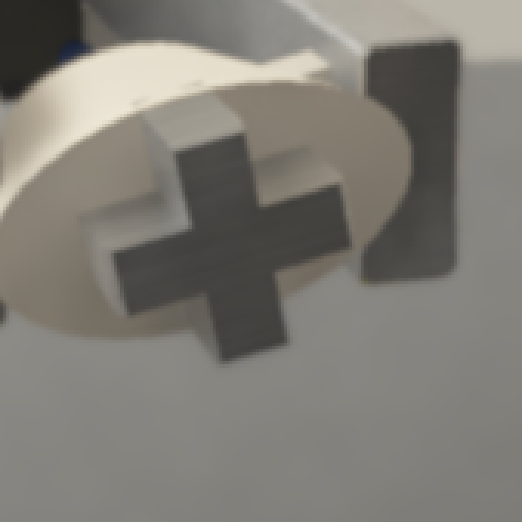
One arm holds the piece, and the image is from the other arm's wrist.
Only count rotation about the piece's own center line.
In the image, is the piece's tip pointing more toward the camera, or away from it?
toward
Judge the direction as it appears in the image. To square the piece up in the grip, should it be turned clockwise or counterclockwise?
clockwise
